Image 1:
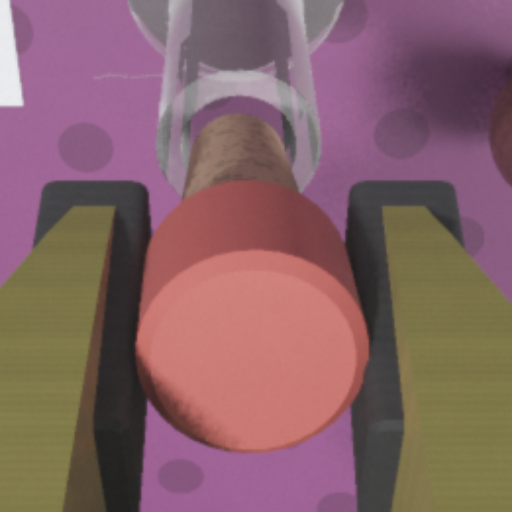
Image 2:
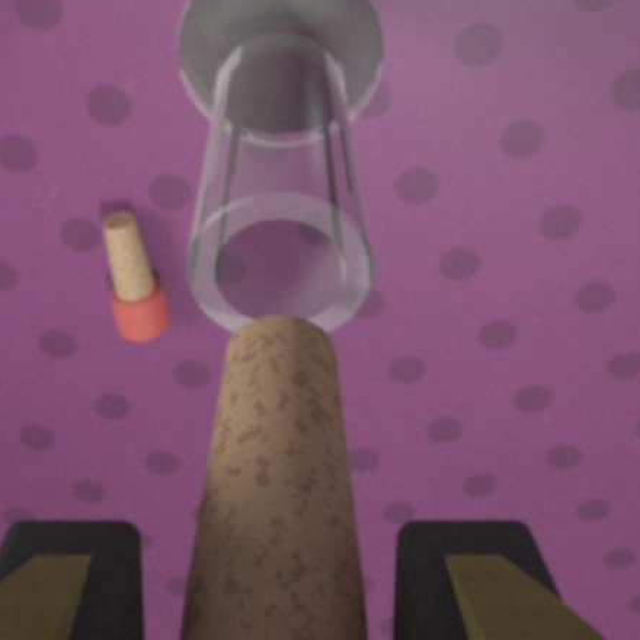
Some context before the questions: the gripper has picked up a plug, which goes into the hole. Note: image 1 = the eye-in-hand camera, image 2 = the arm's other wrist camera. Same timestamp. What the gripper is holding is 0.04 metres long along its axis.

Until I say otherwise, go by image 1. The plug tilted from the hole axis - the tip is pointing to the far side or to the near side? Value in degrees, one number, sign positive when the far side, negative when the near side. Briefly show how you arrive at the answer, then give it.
Tip at (237, 158)
30 mm back along its center line: (248, 298)
If it were straight, that would be at (240, 338)
The difference has a component of 38.7 px to the near side
At about 10.77 px/mm, that's 38.7 / 10.77 = 3.6 mm
Its rear end leans asin(3.6 / 30) = 7° that way, so its tip points to the far side
Answer: 7
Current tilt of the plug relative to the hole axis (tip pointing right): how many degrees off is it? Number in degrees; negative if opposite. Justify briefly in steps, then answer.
Tip at (237, 158)
30 mm back along its center line: (248, 298)
If it were straight, that would be at (240, 338)
The difference has a component of 8.5 px right
At about 13.11 px/mm, that's 8.5 / 13.11 = 0.6 mm
Its rear end leans asin(0.6 / 30) = 1° that way, so its tip points left
Answer: -1
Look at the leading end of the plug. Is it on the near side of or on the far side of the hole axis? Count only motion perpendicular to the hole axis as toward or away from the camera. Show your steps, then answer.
Image 1: tip at (237, 158), hole at (238, 148)
Image 2: tip at (281, 352), hole at (280, 273)
Let g be the gap along the axis, d the offset away from image 1's camera, and s the offset to the right in image 1
s ≈ -0.1 mm
In image 1 it looks 1.0 mm out along the axis: 0.45 g + 0.89 d = 1.0
In image 2 it looks 6.6 mm out along the axis: 0.62 g - 0.79 d = 6.6
Solving: g = 7.3 mm, d = -2.6 mm
Answer: Near side
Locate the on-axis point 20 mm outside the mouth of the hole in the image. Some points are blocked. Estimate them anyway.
(240, 249)
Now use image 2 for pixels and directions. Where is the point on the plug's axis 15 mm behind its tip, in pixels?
(276, 528)
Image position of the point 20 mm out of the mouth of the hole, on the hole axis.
(279, 456)
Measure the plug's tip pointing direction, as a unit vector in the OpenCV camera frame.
[0.04, -0.56, 0.83]
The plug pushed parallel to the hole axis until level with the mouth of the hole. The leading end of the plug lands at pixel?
(281, 296)
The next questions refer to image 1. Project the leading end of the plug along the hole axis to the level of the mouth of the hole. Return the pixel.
(237, 125)
